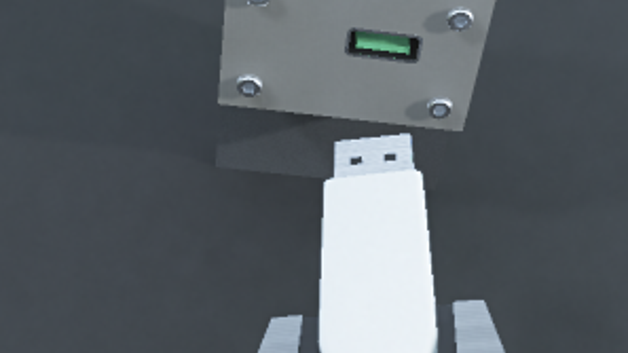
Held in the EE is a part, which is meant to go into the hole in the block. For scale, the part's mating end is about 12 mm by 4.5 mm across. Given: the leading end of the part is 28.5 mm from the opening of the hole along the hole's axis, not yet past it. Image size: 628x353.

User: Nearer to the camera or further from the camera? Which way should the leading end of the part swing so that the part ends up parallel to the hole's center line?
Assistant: nearer

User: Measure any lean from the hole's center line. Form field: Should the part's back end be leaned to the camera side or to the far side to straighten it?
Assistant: The back end should be leaned 3° to the far side.

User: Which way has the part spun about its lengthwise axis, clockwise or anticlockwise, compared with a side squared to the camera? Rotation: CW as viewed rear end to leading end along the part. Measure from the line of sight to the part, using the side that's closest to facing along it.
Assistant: anticlockwise

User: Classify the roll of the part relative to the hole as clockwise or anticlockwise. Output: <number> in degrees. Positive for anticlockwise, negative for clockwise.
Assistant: +15

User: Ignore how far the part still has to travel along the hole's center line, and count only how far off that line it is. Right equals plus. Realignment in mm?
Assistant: 1.6 mm
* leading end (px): (374, 148)
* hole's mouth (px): (383, 45)
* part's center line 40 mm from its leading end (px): (380, 341)
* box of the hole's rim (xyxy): [347, 30, 420, 61]
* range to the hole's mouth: 18.4 cm
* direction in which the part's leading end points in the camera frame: [-0.07, -0.54, 0.84]
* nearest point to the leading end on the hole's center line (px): (384, 148)
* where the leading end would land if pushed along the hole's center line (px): (374, 45)
